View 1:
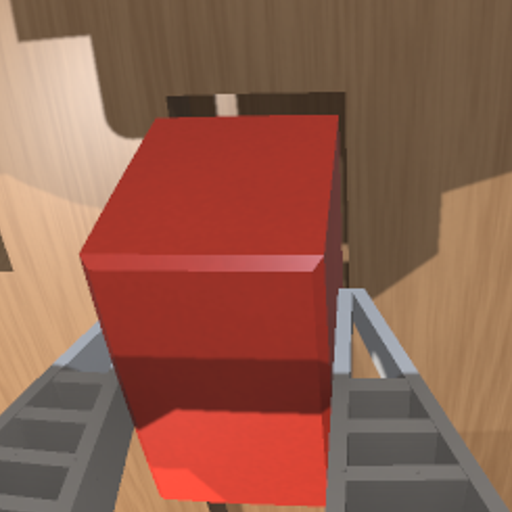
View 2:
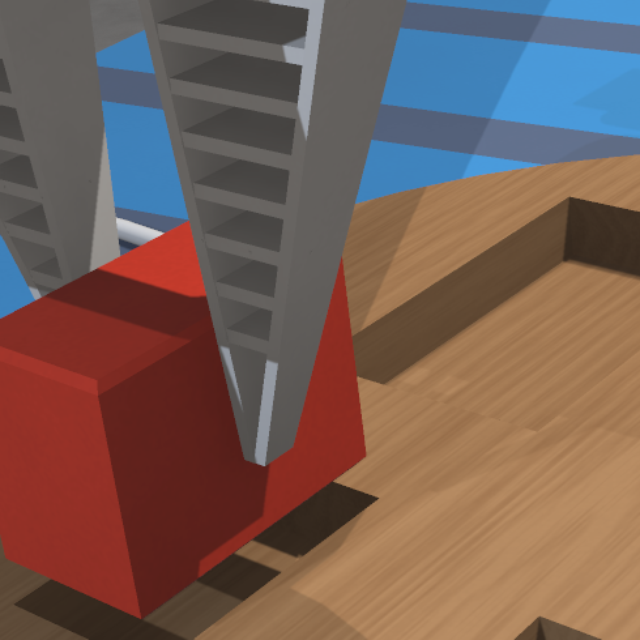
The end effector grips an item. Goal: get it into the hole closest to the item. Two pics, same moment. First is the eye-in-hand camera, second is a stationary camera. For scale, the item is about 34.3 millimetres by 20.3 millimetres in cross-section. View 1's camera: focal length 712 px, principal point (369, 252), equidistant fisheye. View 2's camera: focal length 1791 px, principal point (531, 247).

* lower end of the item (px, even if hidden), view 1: (259, 239)
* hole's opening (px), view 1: (265, 219)
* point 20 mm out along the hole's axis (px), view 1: (242, 324)
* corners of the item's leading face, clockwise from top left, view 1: (166, 121), (330, 118), (338, 338), (204, 335)
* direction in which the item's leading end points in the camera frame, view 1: [0.01, -0.59, 0.80]
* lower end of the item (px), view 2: (193, 512)
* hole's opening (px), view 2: (202, 549)
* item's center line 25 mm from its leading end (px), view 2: (158, 307)
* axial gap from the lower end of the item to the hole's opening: 5.1 mm
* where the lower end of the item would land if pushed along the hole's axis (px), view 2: (200, 551)
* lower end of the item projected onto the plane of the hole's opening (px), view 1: (264, 217)

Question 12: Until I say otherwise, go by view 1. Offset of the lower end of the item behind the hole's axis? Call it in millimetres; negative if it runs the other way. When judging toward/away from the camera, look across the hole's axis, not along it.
-0.4

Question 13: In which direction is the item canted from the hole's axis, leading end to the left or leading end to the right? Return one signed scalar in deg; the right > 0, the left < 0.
0
